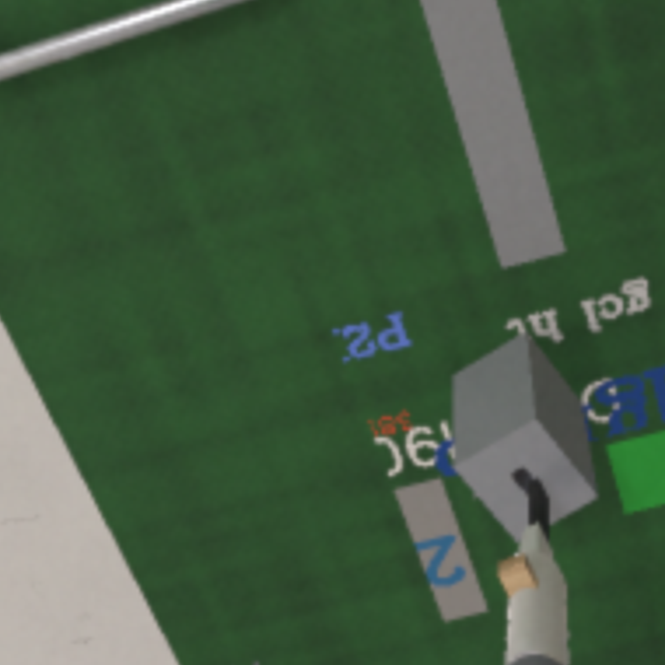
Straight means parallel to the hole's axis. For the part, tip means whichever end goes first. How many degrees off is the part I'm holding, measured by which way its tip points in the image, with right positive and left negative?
4°
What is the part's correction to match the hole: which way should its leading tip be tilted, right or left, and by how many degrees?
Left, 4 degrees
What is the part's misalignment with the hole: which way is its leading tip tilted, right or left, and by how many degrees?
Right, 4 degrees
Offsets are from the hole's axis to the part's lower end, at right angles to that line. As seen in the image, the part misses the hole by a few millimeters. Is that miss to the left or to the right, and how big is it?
To the right, 1.8 mm
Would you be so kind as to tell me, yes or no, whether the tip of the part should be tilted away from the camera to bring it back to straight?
No
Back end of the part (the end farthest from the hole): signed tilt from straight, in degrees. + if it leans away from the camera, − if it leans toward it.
-6°
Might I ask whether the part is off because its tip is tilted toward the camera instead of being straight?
No
